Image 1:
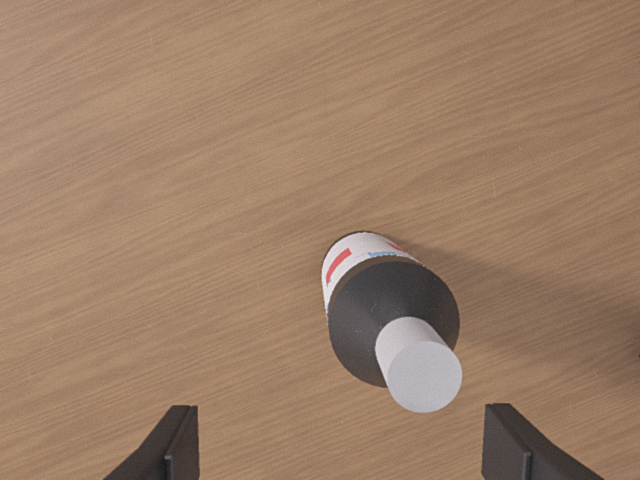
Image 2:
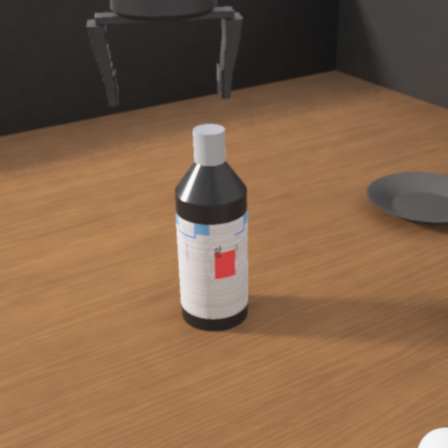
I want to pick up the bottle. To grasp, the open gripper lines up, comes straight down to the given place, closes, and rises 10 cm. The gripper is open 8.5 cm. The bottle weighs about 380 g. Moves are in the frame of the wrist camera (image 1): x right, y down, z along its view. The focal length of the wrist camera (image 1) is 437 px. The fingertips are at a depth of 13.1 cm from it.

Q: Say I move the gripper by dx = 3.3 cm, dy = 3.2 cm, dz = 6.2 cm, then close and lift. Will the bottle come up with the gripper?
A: No.

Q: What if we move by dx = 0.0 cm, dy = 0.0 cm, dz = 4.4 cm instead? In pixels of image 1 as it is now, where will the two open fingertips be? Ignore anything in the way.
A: (229, 389) and (441, 388)

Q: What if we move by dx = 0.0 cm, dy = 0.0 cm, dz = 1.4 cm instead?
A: (211, 420) and (466, 418)

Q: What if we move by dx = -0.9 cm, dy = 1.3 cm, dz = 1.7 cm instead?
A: (185, 454) and (436, 452)
